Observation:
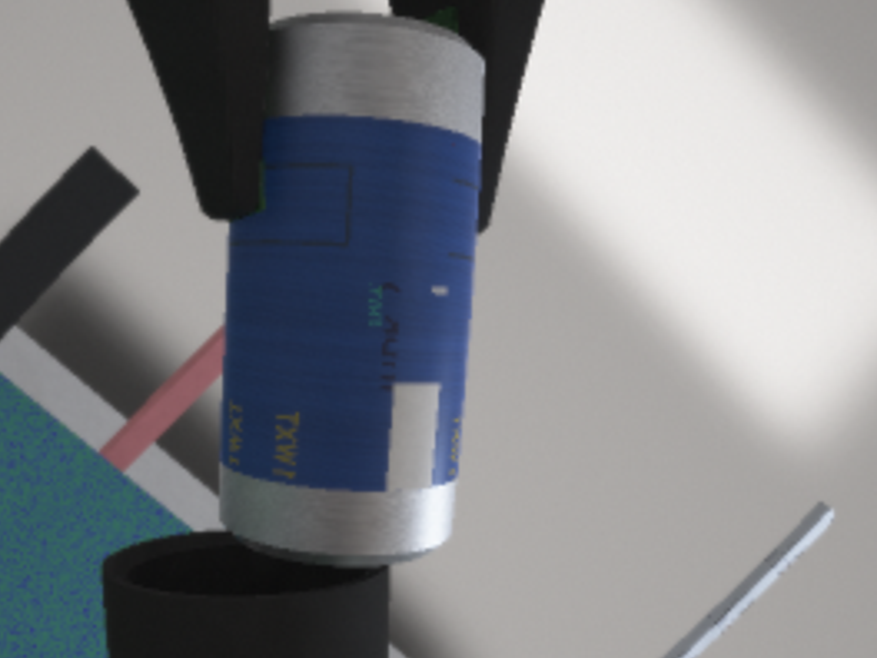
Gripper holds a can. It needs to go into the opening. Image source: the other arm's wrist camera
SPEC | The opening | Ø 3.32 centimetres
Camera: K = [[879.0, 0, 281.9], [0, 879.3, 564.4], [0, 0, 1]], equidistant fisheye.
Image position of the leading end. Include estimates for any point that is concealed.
(334, 534)
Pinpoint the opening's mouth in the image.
(245, 558)
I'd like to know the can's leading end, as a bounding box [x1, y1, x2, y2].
[234, 508, 434, 566]
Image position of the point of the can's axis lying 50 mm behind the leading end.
(357, 147)
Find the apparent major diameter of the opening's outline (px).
242 px
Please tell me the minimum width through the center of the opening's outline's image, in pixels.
58 px
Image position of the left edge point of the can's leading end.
(233, 529)
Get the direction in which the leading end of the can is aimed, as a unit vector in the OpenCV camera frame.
[-0.05, 0.95, 0.31]
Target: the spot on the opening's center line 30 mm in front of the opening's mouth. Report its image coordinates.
(240, 336)
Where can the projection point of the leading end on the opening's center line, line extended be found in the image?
(244, 529)
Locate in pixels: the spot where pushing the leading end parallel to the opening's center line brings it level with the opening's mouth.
(334, 564)
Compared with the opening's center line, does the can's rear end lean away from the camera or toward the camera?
toward
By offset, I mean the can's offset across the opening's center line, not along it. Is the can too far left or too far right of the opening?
right
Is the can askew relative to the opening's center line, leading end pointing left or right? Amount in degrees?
left, 4°
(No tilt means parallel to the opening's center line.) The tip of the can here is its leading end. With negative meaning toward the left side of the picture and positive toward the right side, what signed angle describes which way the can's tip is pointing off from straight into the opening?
-4°
